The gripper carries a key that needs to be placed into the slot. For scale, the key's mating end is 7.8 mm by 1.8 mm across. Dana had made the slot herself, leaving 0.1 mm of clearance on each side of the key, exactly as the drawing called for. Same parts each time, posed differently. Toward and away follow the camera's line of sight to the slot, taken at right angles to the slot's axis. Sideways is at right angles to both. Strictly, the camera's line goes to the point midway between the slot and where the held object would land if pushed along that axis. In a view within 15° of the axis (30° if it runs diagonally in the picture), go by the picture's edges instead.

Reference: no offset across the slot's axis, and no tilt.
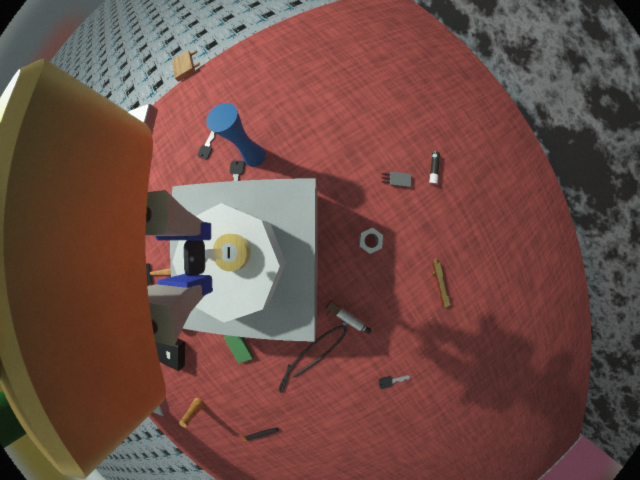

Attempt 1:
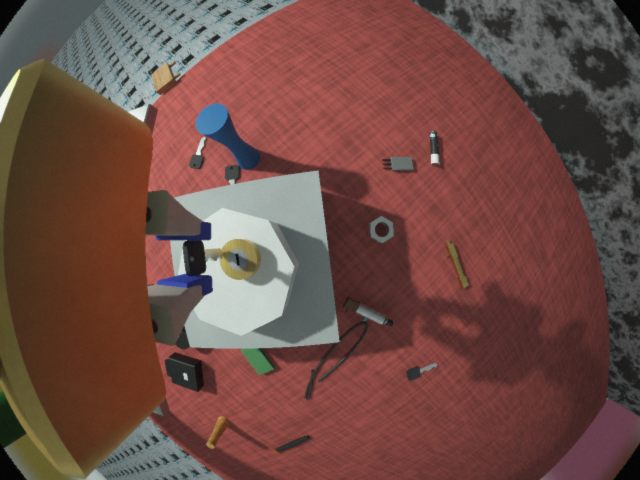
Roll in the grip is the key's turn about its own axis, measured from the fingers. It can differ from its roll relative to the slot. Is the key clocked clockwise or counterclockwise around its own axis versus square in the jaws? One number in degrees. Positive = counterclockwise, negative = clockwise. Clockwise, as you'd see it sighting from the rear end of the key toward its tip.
+6
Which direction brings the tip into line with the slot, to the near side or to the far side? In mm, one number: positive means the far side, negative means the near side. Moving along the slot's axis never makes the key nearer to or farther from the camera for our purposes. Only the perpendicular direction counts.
-10.5
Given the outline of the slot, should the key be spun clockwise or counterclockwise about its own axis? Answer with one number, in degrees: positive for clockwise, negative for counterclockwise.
-1
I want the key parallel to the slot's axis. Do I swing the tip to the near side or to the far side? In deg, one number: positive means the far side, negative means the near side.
0
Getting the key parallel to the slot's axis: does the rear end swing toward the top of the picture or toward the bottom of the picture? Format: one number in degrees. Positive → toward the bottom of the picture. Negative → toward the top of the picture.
0
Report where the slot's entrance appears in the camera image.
[237, 259]

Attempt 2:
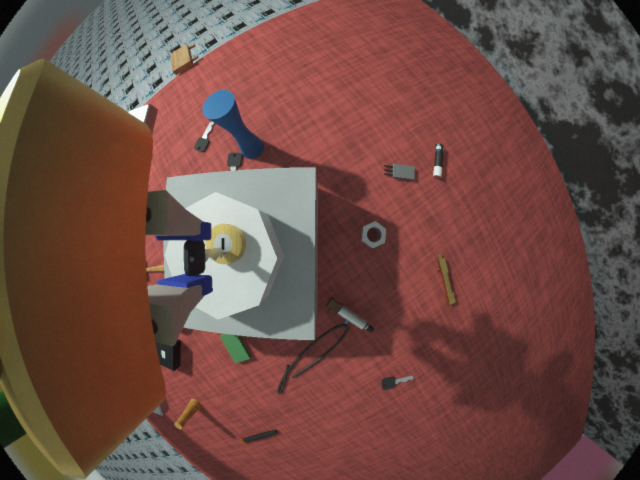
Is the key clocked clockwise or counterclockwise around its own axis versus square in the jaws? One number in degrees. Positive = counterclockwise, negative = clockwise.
0
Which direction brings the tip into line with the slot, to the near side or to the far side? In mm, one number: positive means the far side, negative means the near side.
-0.8
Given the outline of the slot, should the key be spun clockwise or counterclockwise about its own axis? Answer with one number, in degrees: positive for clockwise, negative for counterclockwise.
0
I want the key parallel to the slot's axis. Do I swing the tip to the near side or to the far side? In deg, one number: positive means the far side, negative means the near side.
+1
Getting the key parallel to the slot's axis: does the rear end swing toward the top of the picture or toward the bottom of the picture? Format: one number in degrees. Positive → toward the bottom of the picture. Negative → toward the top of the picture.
-1
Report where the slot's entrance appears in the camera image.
[222, 243]

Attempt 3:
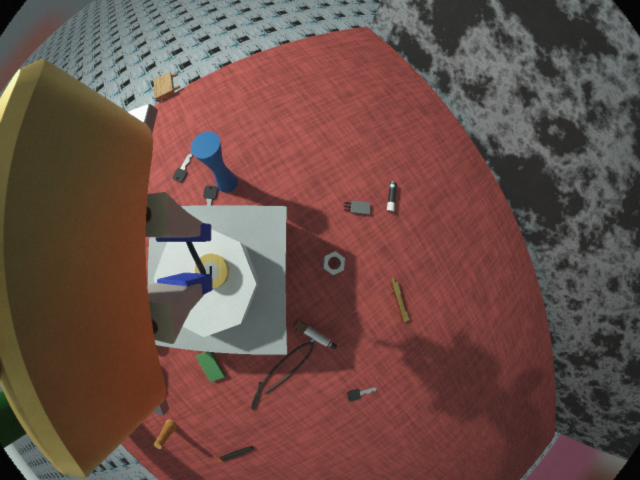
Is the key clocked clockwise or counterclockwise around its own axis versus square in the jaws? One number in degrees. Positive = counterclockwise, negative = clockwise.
+27
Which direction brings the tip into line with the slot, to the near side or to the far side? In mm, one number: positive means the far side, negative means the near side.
+0.4
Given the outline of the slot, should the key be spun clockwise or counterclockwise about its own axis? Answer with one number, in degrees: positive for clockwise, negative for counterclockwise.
+31
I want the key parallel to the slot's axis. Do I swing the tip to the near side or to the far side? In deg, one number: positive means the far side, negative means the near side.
-17
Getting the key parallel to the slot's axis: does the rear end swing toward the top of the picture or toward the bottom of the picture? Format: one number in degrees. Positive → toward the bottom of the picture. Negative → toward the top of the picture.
+9
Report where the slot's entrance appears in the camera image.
[210, 270]

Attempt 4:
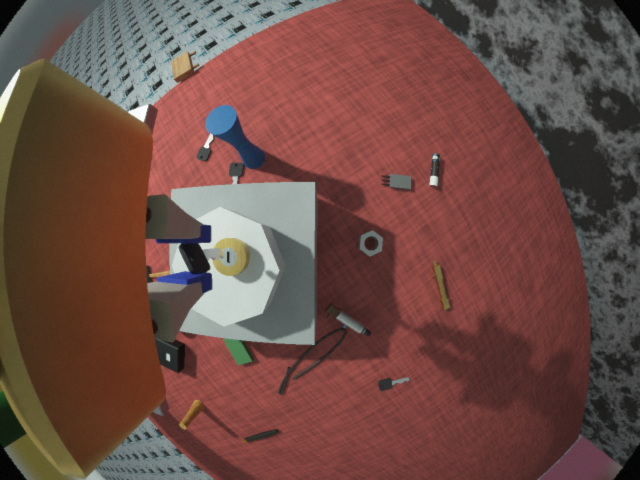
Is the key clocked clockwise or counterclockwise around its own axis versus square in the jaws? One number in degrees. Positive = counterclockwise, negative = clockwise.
+31
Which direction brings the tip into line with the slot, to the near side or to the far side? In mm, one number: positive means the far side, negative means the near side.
+1.1
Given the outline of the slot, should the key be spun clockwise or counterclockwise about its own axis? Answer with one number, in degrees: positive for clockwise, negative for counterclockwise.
+31
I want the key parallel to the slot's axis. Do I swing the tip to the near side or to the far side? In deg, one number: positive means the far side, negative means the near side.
+1
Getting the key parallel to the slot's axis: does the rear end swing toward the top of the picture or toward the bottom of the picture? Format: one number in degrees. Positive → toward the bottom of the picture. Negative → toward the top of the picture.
-1
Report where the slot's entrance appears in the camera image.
[228, 257]

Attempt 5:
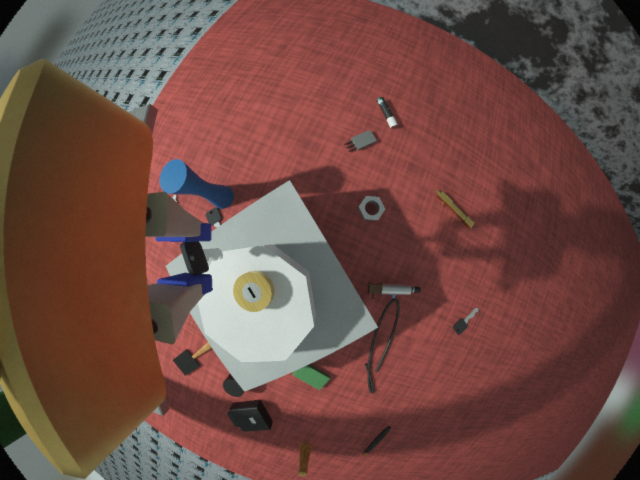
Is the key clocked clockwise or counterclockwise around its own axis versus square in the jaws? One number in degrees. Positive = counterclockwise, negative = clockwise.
+22
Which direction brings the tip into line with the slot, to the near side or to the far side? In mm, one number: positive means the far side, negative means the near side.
-9.7
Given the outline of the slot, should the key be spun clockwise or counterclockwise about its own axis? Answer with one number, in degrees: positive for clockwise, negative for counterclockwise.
-10
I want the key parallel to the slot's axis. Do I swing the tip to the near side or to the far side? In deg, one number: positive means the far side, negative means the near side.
0
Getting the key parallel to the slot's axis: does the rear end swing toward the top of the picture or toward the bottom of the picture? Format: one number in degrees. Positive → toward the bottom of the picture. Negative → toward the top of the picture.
0
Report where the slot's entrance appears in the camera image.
[251, 292]

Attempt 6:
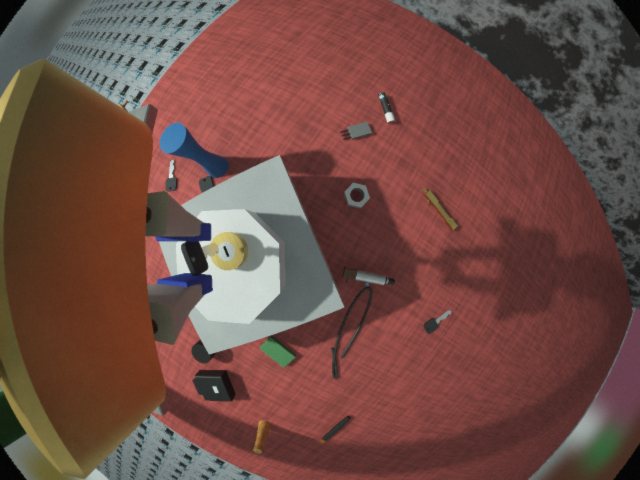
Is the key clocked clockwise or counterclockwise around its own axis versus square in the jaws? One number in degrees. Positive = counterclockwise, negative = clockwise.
+21
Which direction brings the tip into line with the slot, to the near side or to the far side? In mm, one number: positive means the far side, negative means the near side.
-1.9
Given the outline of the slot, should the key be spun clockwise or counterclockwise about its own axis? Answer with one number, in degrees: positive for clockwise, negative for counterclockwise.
-3
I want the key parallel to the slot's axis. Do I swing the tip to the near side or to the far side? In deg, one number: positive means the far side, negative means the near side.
-3
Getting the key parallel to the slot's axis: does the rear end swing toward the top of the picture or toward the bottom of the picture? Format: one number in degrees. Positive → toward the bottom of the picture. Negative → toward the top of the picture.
-6
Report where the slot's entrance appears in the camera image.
[226, 251]

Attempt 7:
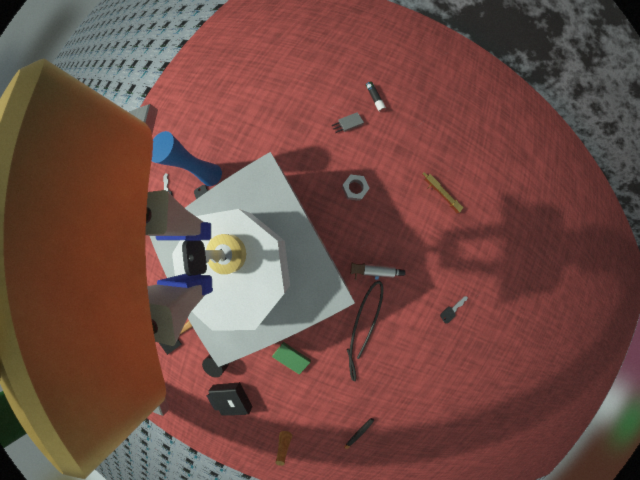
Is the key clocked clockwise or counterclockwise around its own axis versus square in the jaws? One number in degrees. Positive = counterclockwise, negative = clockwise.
+8
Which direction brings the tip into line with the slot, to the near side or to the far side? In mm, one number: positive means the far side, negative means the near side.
+1.2
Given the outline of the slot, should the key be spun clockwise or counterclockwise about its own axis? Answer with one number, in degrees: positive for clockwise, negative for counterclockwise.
-22
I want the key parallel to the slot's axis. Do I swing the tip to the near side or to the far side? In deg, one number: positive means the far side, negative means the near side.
+3
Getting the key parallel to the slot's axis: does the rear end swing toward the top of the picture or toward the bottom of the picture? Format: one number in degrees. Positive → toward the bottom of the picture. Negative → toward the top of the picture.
+3
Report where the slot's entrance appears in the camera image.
[223, 254]
